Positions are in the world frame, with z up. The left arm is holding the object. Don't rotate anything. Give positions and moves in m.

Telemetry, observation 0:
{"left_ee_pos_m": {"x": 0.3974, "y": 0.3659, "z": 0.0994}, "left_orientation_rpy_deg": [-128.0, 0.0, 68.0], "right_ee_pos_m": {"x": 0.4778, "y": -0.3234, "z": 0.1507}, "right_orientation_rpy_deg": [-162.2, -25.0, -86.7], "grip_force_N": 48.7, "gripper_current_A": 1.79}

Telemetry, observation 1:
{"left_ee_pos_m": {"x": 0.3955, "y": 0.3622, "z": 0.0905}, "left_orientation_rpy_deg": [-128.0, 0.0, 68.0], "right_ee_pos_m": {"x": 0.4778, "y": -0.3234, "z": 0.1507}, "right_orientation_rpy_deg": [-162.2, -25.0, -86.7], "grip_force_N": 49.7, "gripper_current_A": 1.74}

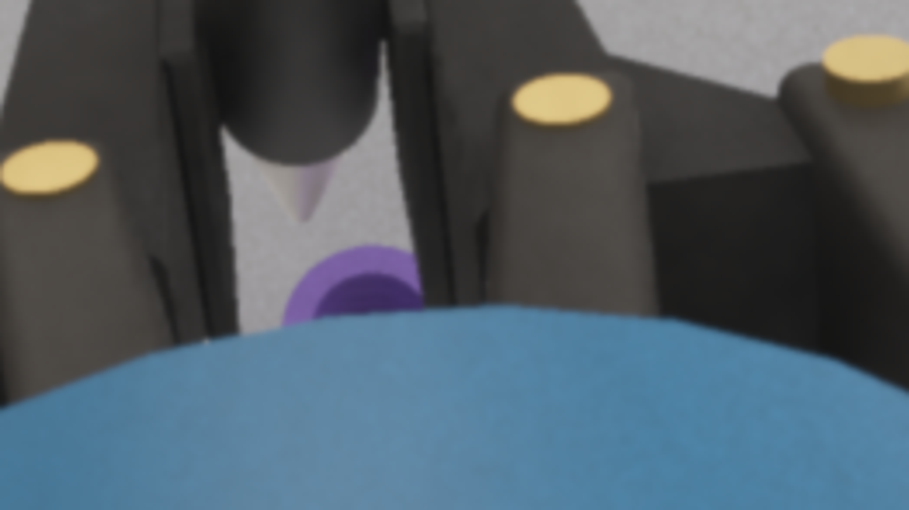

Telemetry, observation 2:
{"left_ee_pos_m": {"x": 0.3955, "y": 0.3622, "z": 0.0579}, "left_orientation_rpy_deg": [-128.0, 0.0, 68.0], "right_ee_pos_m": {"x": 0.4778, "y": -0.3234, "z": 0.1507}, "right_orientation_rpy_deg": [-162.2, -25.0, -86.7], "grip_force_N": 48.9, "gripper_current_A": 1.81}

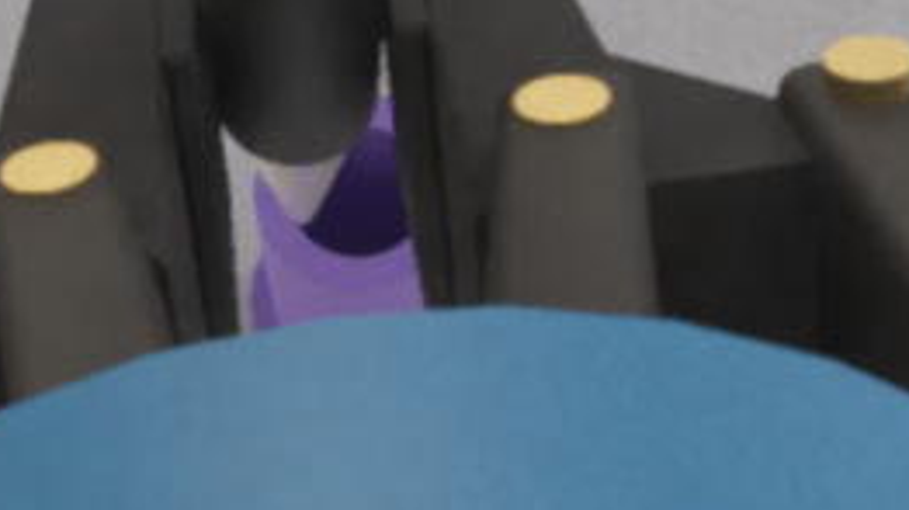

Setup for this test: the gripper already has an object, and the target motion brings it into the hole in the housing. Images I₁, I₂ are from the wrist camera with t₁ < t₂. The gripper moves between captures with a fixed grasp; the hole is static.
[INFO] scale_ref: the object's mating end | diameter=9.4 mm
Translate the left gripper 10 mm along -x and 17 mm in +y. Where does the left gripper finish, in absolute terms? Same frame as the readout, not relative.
{"x": 0.3855, "y": 0.3792, "z": 0.0579}
